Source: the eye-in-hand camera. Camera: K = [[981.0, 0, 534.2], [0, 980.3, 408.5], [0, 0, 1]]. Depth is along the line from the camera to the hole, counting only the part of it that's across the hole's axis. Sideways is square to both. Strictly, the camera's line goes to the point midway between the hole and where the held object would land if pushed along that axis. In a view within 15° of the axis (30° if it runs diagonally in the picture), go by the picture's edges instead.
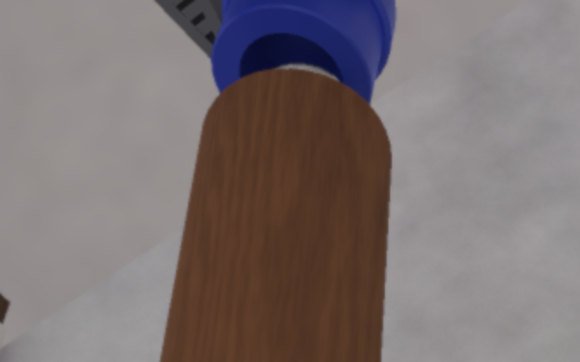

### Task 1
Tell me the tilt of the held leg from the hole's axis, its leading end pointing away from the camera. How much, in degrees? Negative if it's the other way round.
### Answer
+6.0
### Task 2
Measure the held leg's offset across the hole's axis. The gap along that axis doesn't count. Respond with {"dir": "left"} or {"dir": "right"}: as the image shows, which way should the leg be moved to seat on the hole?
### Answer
{"dir": "left"}
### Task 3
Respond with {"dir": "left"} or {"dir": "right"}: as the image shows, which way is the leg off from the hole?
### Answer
{"dir": "right"}
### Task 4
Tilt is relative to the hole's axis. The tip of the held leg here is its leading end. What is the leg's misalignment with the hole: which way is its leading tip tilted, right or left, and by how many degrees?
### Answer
Left, 4.5 degrees
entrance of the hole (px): (292, 80)
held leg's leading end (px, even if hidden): (303, 107)
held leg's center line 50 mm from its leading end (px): (279, 318)
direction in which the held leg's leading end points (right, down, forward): [-0.10, -0.73, 0.67]
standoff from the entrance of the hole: 4.3 mm
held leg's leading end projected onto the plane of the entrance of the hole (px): (307, 91)
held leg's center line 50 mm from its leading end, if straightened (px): (238, 337)
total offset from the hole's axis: 3.0 mm
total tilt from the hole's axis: 7.5°
